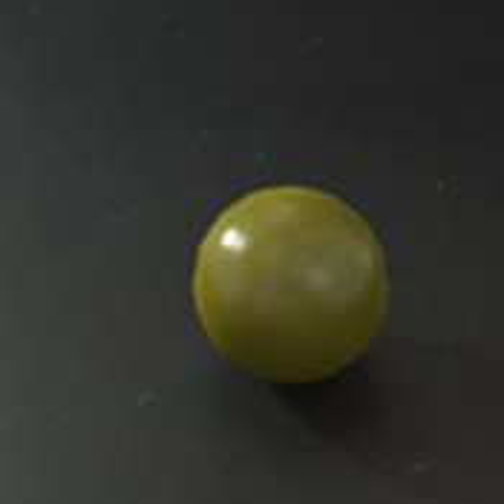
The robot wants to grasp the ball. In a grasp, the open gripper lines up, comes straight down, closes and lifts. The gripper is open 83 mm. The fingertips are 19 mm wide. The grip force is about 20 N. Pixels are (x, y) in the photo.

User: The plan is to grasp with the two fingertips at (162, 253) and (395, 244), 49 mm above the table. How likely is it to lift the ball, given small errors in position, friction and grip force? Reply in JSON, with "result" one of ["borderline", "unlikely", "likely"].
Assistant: {"result": "borderline"}
